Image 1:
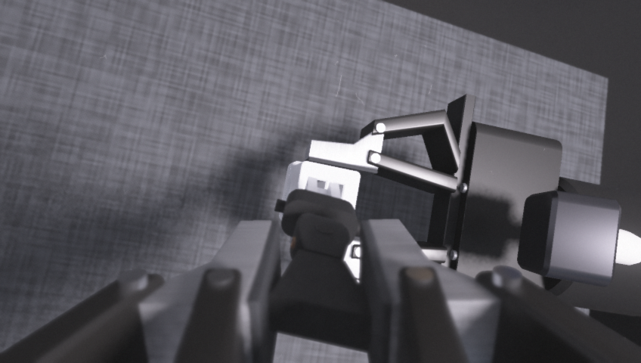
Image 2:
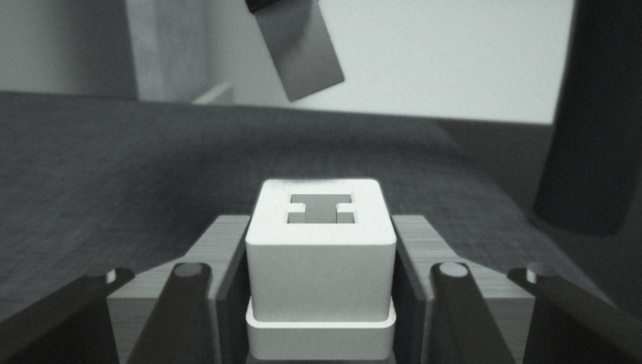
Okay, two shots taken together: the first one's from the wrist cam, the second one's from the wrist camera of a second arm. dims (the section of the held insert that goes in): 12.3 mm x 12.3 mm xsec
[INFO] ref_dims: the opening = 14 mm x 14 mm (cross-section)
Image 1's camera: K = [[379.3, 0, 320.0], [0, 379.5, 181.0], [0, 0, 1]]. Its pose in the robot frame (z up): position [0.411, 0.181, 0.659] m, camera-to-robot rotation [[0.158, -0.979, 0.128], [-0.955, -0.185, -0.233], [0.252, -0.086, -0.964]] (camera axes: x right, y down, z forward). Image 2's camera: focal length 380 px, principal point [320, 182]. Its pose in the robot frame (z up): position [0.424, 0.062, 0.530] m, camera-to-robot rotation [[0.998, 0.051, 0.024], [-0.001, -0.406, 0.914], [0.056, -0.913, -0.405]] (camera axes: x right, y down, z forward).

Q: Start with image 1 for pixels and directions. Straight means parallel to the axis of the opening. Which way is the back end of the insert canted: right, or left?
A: It's canted left.
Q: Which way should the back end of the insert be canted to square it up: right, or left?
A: It should be canted right.
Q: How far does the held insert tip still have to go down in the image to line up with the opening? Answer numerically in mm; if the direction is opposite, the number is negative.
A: 1
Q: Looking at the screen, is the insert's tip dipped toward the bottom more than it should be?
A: No
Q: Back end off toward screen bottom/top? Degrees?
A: Toward screen bottom, 19.0°
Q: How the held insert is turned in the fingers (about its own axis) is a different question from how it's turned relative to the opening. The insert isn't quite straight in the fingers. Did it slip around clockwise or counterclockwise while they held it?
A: It slipped around clockwise, 16.0 degrees.
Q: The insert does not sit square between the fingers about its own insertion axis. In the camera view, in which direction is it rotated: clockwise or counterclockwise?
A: Clockwise
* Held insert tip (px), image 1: [319, 193]
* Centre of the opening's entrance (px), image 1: [327, 197]
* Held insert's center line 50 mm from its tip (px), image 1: [319, 255]
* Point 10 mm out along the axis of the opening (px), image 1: [333, 197]
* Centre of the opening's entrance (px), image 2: [320, 205]
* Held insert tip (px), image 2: [319, 91]
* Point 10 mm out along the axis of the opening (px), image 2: [320, 163]
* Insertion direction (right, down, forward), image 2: [0.00, 0.91, 0.42]
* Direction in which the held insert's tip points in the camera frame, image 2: [0.36, 0.90, 0.22]
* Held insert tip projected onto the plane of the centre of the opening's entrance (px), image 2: [319, 186]
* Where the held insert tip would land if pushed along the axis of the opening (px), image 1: [306, 193]
